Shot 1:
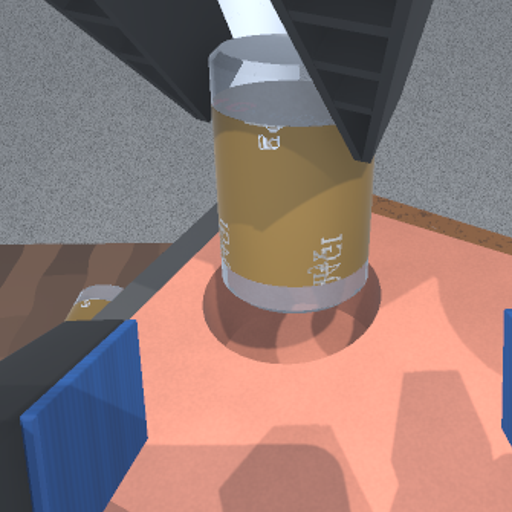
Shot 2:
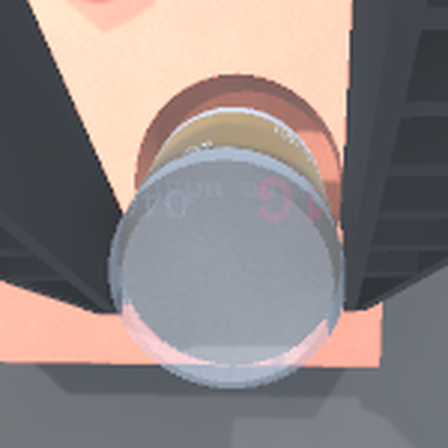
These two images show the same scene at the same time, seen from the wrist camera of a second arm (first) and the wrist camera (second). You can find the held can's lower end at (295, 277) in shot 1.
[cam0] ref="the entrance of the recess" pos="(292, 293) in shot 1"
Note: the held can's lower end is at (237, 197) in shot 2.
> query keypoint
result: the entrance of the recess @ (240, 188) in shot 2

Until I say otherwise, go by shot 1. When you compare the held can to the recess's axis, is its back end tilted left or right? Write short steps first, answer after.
Leading end at (295, 277)
50 mm back along its center line: (295, 65)
If it were straight, that would be at (276, 87)
The difference has a component of 22.4 px right
At about 5.14 px/mm, that's 22.4 / 5.14 = 4.4 mm
Its back end leans asin(4.4 / 50) = 5° that way, so its leading end points left
Answer: right
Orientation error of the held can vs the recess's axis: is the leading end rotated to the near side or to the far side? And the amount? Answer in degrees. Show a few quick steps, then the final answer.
If it were straight, the held can would be seen about 46° from end-on
It's seen about 59° from end-on
Its back end leans 59 - 46 = 13° to the far side, so its leading end points to the near side
Answer: near side, 13°
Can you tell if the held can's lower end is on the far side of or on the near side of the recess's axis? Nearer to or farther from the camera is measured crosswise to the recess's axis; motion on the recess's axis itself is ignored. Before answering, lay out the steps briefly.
Leading end at (295, 277), recess at (292, 293)
Gap along the axis ≈ 3.8 mm
Pushed straight in, it lands at (296, 289)
Its miss has a component of 3.9 px to the far side
Scale that way ≈ 2.93 px/mm
Offset = 3.9 / 2.93 = 1.3 mm
Answer: far side
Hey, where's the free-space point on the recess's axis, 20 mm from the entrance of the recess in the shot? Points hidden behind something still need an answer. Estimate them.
(285, 230)
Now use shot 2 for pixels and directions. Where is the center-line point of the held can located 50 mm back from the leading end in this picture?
(229, 279)
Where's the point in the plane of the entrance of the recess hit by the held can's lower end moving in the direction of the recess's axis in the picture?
(239, 197)
